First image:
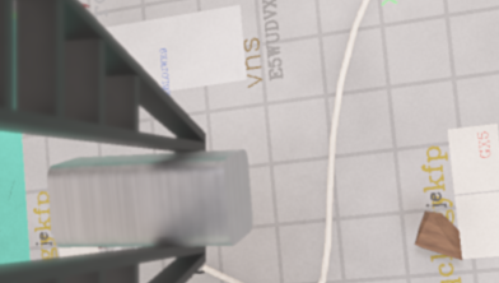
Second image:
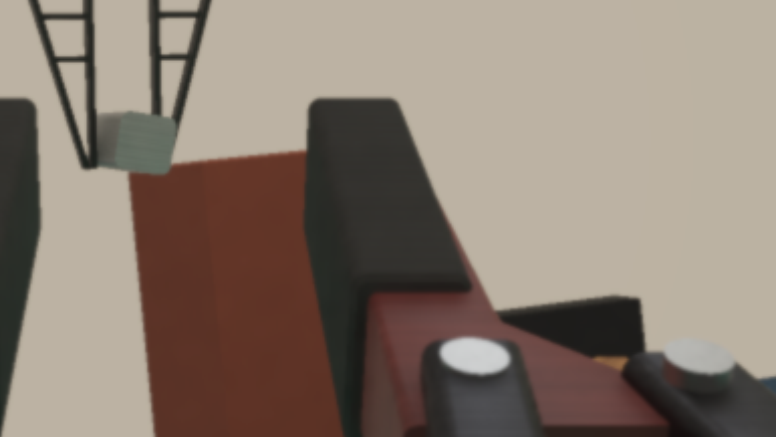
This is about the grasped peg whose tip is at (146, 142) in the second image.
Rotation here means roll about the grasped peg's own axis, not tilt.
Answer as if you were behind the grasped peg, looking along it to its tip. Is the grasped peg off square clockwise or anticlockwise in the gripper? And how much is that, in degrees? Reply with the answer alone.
anticlockwise, 11°
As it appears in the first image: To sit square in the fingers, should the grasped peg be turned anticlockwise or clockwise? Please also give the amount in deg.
clockwise, 11°
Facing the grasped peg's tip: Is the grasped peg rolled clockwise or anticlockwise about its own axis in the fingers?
clockwise
